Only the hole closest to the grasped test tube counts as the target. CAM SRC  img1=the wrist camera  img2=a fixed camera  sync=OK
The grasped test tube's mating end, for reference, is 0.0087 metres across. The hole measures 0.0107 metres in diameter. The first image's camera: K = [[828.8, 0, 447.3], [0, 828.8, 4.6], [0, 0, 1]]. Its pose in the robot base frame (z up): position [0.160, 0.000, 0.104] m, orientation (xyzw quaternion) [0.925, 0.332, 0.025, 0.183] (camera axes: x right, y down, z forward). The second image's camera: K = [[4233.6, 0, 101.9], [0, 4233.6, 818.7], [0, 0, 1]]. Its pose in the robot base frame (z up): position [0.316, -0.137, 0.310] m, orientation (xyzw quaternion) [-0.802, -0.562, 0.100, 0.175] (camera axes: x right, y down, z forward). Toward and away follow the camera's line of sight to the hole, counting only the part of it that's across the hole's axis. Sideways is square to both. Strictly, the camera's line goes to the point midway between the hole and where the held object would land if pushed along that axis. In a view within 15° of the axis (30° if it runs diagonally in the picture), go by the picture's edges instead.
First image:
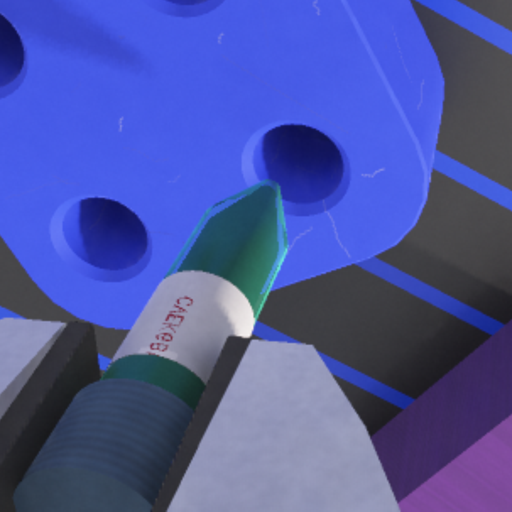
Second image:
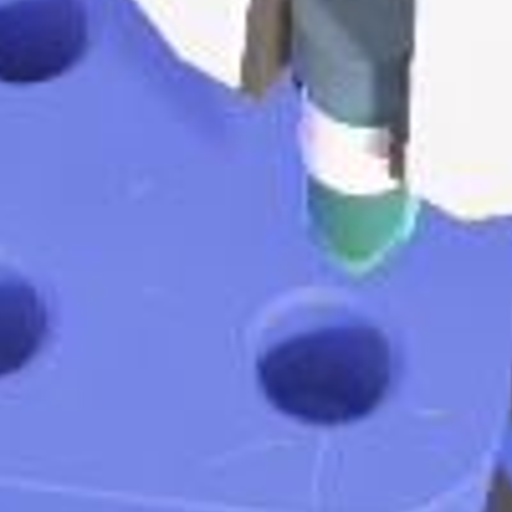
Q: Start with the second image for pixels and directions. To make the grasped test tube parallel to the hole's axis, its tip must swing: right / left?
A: left
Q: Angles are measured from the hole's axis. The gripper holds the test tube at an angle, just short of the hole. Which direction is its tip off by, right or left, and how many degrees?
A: Right, 3 degrees
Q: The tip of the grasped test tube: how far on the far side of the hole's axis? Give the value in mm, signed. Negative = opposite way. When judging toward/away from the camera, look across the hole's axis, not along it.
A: 3.3
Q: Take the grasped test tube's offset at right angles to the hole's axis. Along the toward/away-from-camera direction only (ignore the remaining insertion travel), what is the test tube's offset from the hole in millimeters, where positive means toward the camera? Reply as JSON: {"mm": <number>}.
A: {"mm": -3.3}
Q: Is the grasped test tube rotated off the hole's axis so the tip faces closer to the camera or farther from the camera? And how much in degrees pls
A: 1° farther
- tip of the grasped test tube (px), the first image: (269, 187)
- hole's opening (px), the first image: (295, 169)
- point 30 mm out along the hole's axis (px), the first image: (204, 368)
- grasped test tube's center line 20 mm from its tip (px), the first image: (191, 334)
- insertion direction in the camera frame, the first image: [0.08, -0.35, 0.93]
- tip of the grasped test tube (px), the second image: (354, 262)
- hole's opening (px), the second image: (324, 356)
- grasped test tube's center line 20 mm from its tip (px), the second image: (362, 122)
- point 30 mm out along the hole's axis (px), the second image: (360, 147)
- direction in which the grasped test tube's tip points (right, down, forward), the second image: [0.03, 0.38, 0.92]
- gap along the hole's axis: 9.0 mm
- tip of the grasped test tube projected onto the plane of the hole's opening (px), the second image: (343, 322)
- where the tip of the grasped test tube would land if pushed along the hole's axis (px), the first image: (291, 143)
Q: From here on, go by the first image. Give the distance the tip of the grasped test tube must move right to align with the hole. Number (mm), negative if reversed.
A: 1.7
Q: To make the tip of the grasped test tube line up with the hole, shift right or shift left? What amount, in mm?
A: 1.7 mm right
